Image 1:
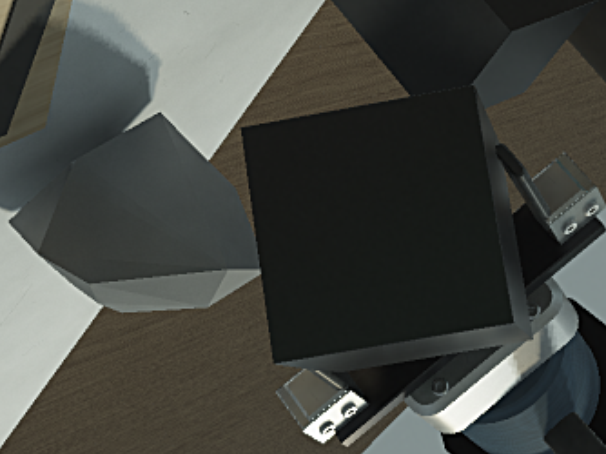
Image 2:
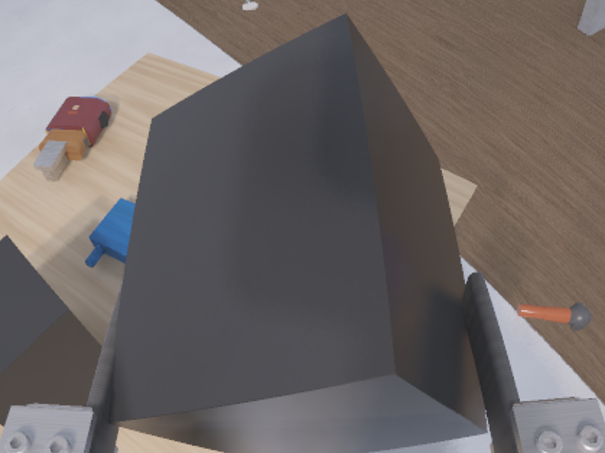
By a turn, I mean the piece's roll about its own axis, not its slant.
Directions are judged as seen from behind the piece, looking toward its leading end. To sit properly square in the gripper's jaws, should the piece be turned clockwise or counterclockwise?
clockwise

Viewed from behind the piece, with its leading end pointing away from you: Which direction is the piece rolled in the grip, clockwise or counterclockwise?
counterclockwise

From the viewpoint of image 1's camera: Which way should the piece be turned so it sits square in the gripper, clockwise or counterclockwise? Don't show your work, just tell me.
counterclockwise
